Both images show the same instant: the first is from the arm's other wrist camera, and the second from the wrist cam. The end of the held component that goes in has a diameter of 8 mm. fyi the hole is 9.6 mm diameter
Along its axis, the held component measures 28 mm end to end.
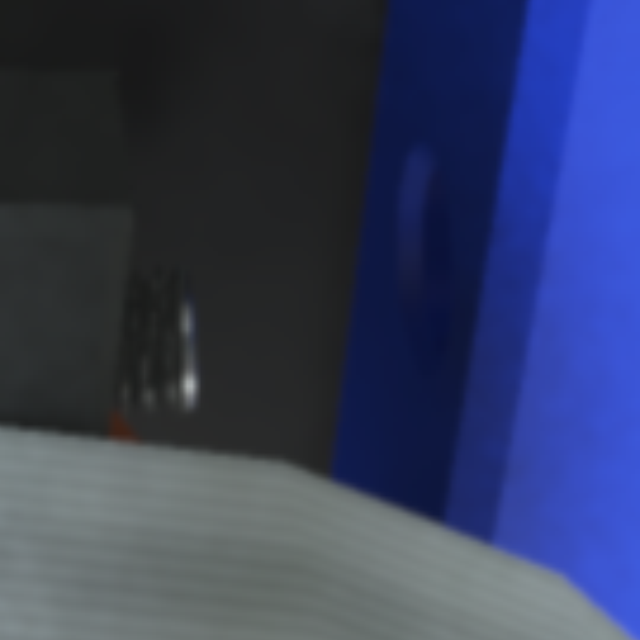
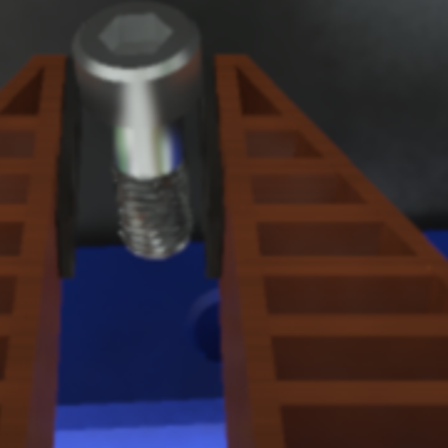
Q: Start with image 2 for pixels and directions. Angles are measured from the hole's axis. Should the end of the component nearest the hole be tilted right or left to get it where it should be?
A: left
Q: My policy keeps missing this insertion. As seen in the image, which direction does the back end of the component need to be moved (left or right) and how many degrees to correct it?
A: Right, 3 degrees
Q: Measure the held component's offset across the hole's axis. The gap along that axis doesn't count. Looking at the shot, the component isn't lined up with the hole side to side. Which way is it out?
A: Left
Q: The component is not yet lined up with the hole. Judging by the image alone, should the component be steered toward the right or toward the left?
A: Toward the right
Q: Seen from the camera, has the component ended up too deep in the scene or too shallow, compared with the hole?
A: Too deep
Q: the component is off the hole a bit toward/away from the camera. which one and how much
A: away, 4.6 mm
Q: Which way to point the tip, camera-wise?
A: Away from the camera.
